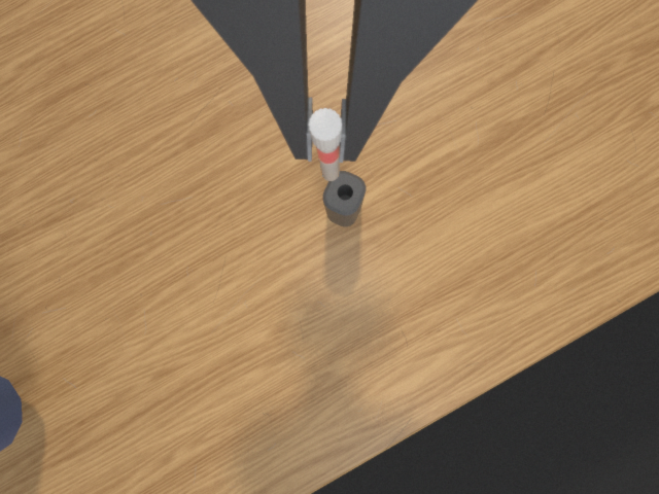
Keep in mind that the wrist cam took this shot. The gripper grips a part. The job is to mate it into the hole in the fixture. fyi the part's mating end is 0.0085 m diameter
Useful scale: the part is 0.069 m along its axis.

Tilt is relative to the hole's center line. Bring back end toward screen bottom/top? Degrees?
Toward screen top, 2°
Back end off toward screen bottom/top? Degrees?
Toward screen bottom, 2°
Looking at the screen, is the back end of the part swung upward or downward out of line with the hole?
downward
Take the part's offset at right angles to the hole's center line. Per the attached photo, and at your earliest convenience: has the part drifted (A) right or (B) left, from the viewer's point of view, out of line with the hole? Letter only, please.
B
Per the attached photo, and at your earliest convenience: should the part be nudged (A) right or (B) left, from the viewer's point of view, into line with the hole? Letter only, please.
A
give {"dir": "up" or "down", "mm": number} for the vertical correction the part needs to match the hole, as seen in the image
{"dir": "down", "mm": 2.0}
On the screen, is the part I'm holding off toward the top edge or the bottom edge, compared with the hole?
top
